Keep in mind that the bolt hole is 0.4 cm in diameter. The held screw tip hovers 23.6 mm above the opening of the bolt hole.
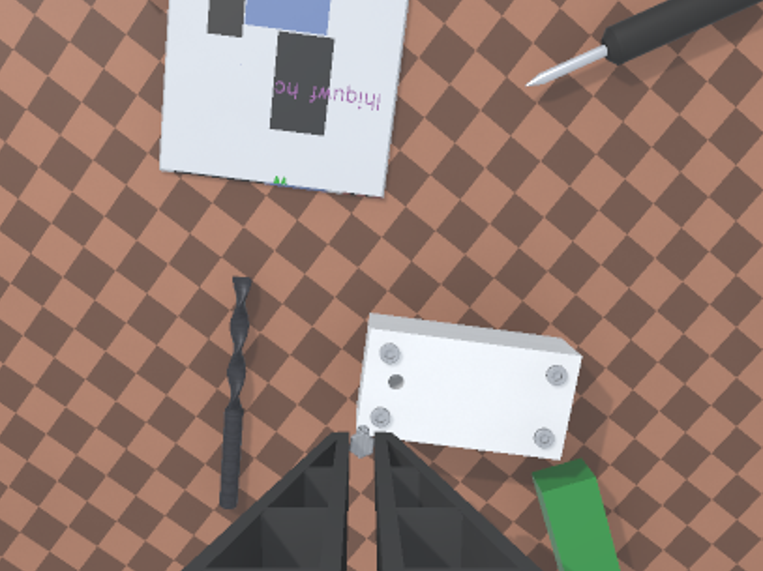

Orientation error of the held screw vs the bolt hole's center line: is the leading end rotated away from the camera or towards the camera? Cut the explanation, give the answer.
away
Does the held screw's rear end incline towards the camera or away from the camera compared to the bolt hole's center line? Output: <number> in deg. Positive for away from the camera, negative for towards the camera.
-10
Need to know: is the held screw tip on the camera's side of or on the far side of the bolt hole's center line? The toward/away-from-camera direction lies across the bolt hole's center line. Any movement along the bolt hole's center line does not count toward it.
far side
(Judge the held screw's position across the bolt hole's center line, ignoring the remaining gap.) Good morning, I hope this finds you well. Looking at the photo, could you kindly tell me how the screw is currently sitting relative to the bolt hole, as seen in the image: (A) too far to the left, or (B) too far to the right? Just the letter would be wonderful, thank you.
A
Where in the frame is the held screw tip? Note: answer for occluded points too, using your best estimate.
(362, 431)
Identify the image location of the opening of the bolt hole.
(396, 381)
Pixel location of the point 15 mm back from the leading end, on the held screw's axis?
(362, 441)
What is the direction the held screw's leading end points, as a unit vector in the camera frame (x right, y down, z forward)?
[0.01, -0.09, 1.00]
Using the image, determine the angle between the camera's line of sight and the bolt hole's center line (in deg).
15
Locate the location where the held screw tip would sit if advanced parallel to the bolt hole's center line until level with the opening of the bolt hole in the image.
(362, 401)
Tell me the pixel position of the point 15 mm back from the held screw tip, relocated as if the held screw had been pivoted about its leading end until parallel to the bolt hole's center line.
(363, 453)
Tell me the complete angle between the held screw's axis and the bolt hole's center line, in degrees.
10
